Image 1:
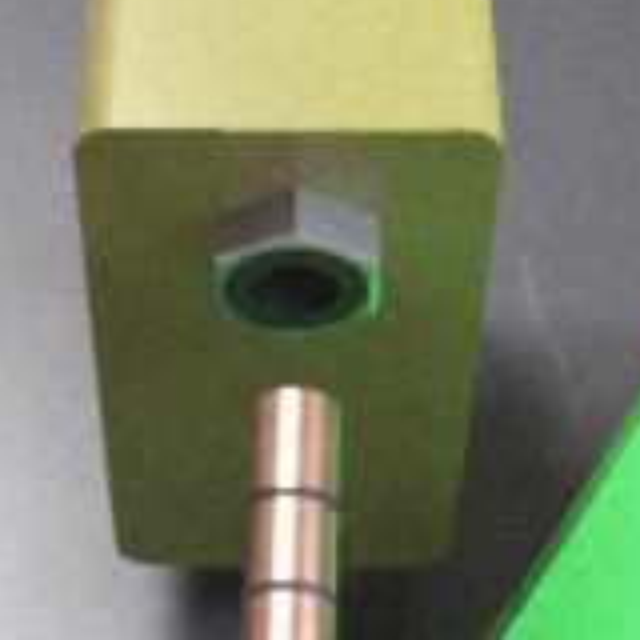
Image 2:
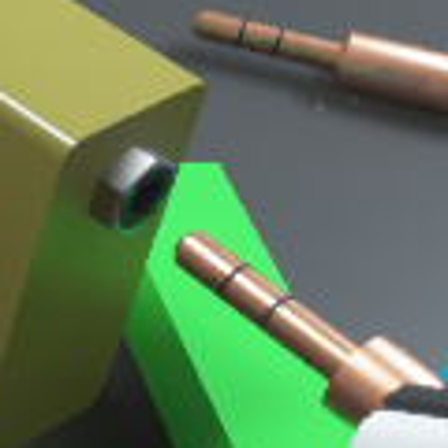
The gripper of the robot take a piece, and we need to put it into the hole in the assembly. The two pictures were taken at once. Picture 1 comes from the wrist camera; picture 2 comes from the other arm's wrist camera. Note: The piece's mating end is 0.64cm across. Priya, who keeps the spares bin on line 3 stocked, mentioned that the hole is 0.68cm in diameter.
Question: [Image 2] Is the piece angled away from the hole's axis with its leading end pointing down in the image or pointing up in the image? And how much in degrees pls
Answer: Up, 3 degrees
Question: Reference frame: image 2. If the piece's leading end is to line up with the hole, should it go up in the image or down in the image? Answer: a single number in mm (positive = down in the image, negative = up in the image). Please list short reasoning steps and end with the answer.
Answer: Leading end at [184, 243], hole at [144, 198]
Gap along the axis ≈ 8.0 mm
Pushed straight in, it lands at [140, 213]
Its miss has a component of 15.4 px down in the image
Scale that way ≈ 6.89 px/mm
Offset = 15.4 / 6.89 = 2.2 mm
Final answer: -2.2
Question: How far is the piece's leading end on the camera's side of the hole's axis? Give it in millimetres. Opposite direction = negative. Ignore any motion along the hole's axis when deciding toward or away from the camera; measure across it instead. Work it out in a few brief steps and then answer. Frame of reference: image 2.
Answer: Image 2: leading end at [184, 243], hole at [144, 198]
Image 1: leading end at [296, 399], hole at [295, 290]
Let g be the gap along the axis, d the offset away from image 2's camera, and s the offset downward in image 2
s ≈ 2.2 mm
In image 2 it looks 8.2 mm out along the axis: 0.92 g + 0.4 d = 8.2
In image 1 it looks 0.1 mm across the axis (right is positive): 0.76 d - 0.65 s = 0.1
Solving: g = 8.0 mm, d = 2.0 mm
Final answer: -2.0
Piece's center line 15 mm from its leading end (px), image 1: [289, 578]
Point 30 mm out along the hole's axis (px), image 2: [318, 315]
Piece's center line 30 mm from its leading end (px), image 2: [355, 372]
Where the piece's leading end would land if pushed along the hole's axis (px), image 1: [296, 312]
